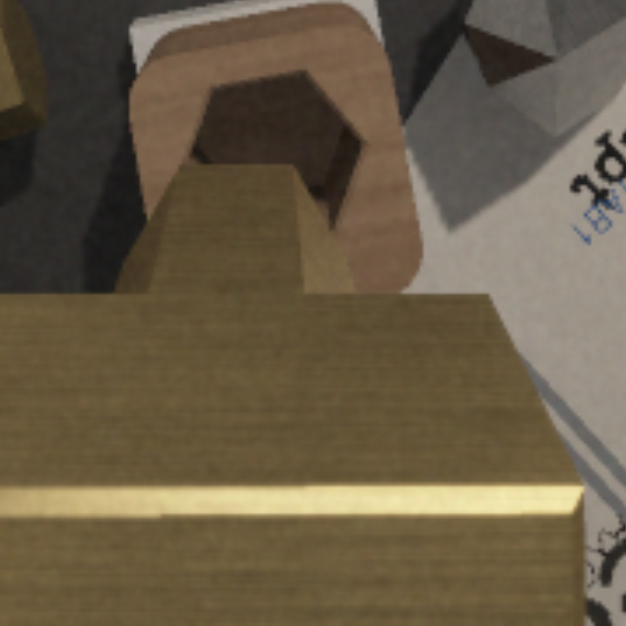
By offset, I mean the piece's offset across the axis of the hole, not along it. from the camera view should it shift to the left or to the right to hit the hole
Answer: to the right
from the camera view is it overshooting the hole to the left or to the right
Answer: to the left
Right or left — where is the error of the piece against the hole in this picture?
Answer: Left
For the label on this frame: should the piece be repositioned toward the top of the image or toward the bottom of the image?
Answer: Bottom
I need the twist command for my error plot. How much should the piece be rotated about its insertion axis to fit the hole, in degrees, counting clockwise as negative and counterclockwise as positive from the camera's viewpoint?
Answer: 10°
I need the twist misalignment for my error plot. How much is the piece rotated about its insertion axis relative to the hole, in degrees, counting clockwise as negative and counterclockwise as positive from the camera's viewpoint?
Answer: -10°
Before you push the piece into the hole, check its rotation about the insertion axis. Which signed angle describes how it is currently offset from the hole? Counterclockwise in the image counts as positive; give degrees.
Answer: -10°
